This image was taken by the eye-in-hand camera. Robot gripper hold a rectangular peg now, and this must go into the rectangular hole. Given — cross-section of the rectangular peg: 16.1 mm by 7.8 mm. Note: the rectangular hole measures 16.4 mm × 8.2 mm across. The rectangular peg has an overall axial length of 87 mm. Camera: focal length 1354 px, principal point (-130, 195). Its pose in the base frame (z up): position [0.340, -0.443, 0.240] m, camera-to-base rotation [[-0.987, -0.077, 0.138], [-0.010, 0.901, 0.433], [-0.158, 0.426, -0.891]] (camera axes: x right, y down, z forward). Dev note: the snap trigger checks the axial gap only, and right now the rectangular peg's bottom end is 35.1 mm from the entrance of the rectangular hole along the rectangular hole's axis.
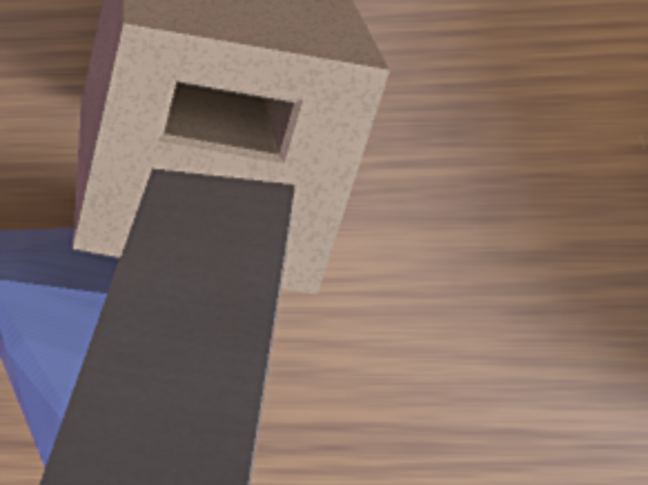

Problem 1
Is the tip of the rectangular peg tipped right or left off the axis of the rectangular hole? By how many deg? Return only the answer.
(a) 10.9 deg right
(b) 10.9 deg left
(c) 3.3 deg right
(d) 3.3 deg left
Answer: a

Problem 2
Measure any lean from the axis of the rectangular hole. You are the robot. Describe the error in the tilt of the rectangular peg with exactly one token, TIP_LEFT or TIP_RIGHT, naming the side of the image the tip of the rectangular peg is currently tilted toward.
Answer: TIP_RIGHT

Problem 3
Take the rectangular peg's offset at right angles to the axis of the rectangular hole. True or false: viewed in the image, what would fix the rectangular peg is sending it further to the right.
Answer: True

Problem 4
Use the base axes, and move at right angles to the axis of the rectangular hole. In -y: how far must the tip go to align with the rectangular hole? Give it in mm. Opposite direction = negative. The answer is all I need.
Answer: -3

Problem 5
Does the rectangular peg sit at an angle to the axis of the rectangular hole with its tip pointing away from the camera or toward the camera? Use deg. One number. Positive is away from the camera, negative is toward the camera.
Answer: -0.9

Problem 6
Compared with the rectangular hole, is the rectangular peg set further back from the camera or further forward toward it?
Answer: Further forward

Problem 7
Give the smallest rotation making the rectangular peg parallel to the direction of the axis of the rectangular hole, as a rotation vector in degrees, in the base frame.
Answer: [4, -10, 0]

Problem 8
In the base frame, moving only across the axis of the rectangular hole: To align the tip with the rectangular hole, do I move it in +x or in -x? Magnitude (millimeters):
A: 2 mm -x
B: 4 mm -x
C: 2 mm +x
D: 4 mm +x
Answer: B

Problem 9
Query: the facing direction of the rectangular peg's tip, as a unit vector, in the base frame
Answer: [-0.18, -0.07, -0.98]

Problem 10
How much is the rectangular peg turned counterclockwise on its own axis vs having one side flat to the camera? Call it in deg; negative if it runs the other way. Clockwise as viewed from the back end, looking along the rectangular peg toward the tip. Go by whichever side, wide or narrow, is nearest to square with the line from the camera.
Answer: +7.7

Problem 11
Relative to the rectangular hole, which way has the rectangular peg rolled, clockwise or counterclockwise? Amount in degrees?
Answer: Counterclockwise, 9.3 deg

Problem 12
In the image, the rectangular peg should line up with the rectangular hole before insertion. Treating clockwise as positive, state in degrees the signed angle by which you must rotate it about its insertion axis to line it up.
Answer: +9.3°

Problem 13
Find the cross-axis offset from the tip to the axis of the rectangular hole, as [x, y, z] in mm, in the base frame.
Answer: [-4.0, 3.3, 0.0]
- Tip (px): (220, 205)
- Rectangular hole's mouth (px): (228, 120)
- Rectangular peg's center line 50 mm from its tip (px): (151, 480)
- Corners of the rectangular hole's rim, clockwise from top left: (176, 83), (295, 104), (279, 157), (163, 136)
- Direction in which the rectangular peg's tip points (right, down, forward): [0.33, -0.47, 0.82]
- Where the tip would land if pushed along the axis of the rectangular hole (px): (201, 96)
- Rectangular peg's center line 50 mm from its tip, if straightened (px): (263, 465)
